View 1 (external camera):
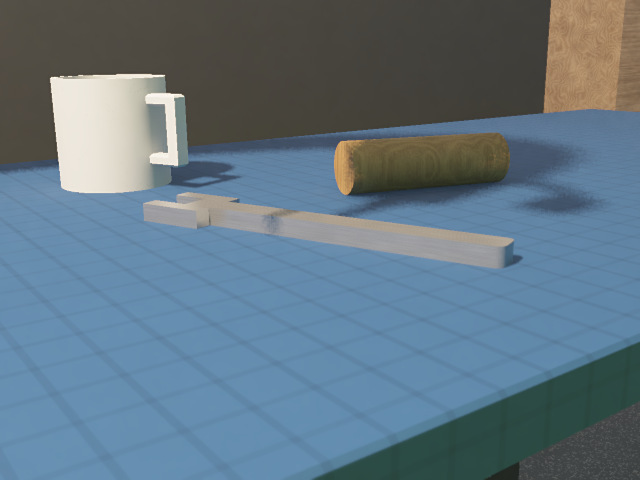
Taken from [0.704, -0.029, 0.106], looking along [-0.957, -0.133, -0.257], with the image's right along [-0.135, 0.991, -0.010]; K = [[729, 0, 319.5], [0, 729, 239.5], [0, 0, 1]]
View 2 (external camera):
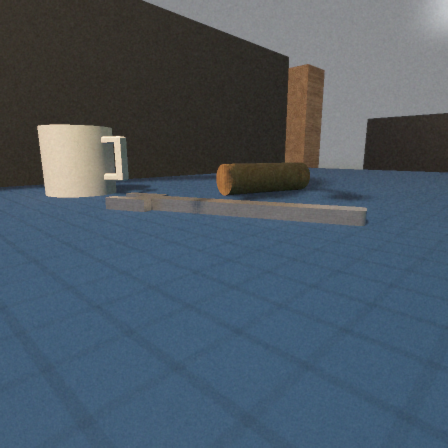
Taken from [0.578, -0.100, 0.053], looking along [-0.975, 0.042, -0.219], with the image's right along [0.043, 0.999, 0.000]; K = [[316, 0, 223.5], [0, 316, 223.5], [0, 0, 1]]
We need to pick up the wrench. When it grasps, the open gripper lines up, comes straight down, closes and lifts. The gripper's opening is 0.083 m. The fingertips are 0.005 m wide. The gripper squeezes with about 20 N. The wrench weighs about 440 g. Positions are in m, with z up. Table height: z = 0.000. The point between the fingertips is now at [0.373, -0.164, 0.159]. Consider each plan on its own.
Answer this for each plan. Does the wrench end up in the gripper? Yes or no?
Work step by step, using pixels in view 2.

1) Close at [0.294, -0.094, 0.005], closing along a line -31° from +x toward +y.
Open fingertips: [191, 214] and [237, 200]
Their height above the table: 0.005 m
Way in: clear.
The fingers overlap it by 0.006 m from their tips.
Width at the pads: 0.019 m
Once gripped, the pads press on it about 5° from head-on.
Weight: about 440 g
Center of mass: [214, 206], 0.001 m horizontally from the middle of where it's gripped
The pads can hold that.
Answer: Yes

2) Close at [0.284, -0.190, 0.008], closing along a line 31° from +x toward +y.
Open fingertips: [102, 197] and [127, 208]
Their height above the table: 0.008 m
Way in: clear.
The fingers overlap it by 0.003 m from their tips.
They meet a corner or a slope.
That's too steep for friction to hold.
Answer: No

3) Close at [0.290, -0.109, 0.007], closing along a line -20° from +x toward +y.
Open fingertips: [181, 212] and [216, 198]
Their height above the table: 0.007 m
Way in: clear.
The fingers overlap it by 0.005 m from their tips.
Width at the pads: 0.019 m
Once gripped, the pads press on it head-on.
Weight: about 440 g
Center of mass: [214, 206], 0.013 m horizontally from the middle of where it's gripped
The pads can hold that.
Answer: Yes

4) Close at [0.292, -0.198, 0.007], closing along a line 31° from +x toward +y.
Open fingertips: [91, 198] and [114, 211]
Their height above the table: 0.007 m
Way in: clear.
Between the pads: nothing. They close 0.005 m to the side of it.
Answer: No

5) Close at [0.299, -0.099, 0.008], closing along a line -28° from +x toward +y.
Open fingertips: [187, 212] and [231, 198]
Their height above the table: 0.008 m
Way in: clear.
The fingers overlap it by 0.003 m from their tips.
Width at the pads: 0.019 m
Once gripped, the pads press on it head-on.
Weight: about 440 g
Center of mass: [214, 206], 0.000 m horizontally from the middle of where it's gripped
The pads can hold that.
Answer: Yes

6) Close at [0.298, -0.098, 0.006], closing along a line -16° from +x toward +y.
Open fingertips: [198, 215] and [223, 200]
Their height above the table: 0.006 m
Way in: clear.
The fingers overlap it by 0.006 m from their tips.
Width at the pads: 0.019 m
Once gripped, the pads press on it about 5° from head-on.
Weight: about 440 g
Center of mass: [214, 206], 0.001 m horizontally from the middle of where it's gripped
The pads can hold that.
Answer: Yes

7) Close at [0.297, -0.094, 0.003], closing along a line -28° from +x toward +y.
Open fingertips: [193, 217] and [235, 202]
Their height above the table: 0.003 m
Way in: clear.
The fingers overlap it by 0.008 m from their tips.
Width at the pads: 0.019 m
Once gripped, the pads press on it head-on.
Weight: about 440 g
Center of mass: [214, 206], 0.003 m horizontally from the middle of where it's gripped
The pads can hold that.
Answer: Yes
